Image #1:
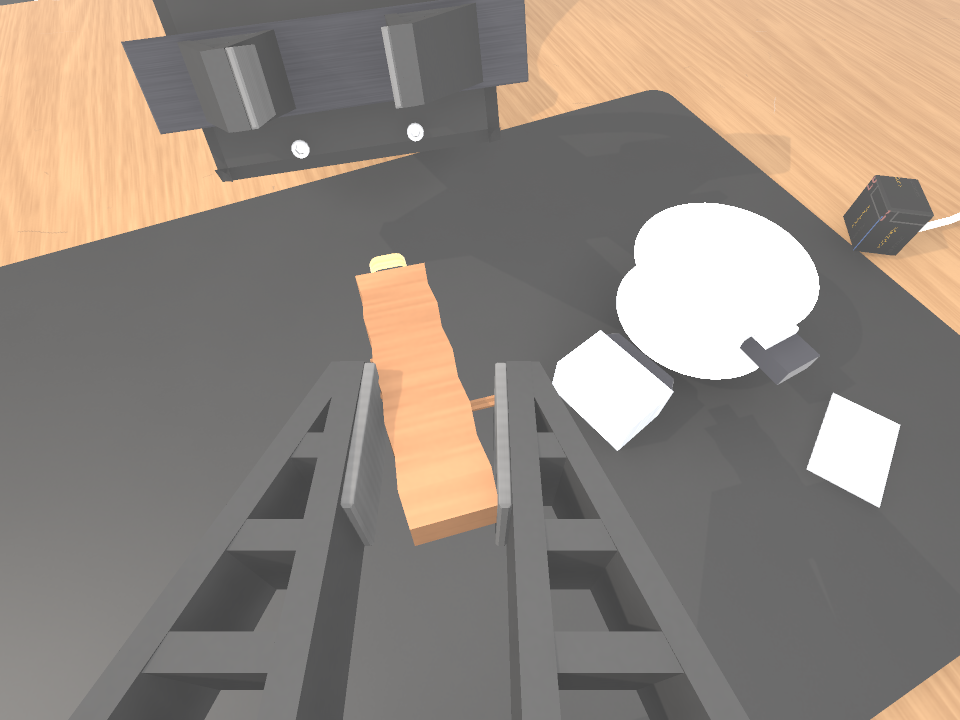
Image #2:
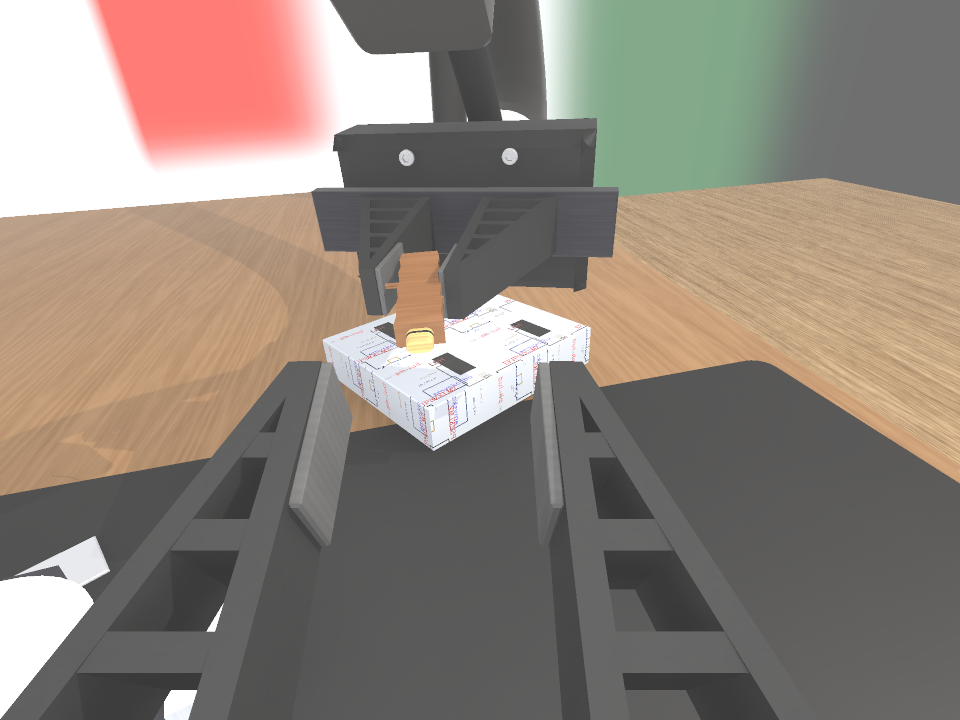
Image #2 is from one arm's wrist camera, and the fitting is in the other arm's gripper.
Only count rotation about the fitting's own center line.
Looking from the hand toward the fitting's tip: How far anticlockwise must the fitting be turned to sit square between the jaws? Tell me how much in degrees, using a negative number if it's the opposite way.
0
